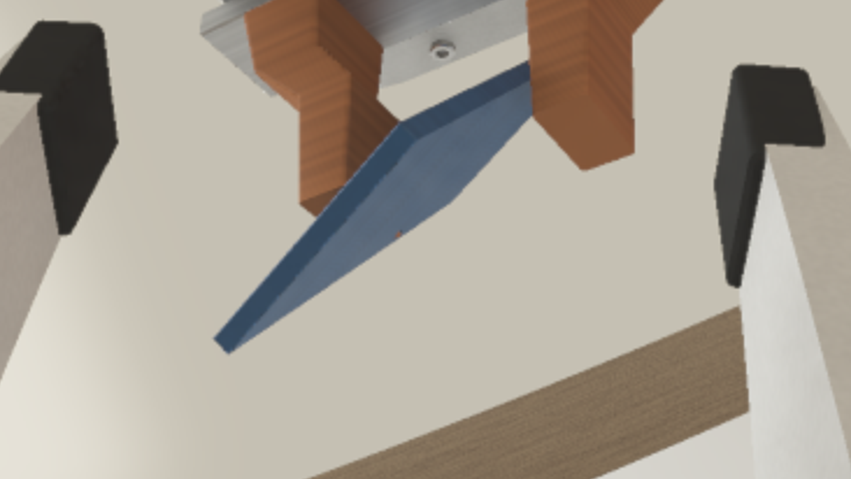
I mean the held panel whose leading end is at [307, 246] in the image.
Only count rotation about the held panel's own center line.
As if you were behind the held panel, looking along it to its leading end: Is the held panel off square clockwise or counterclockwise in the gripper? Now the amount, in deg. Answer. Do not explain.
25° clockwise
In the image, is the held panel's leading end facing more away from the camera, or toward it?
Toward
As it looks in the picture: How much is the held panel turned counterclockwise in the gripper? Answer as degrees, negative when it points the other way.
+25
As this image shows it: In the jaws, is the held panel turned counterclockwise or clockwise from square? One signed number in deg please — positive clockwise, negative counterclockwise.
-25
